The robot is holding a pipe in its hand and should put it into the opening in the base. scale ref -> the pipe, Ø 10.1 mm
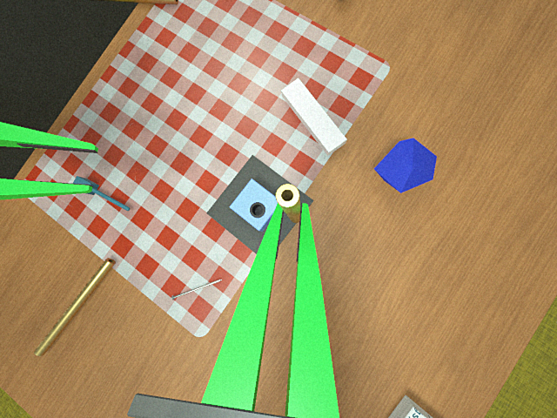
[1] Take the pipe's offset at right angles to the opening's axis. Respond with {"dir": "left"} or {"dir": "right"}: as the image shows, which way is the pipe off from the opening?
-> {"dir": "right"}

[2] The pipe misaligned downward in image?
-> Yes
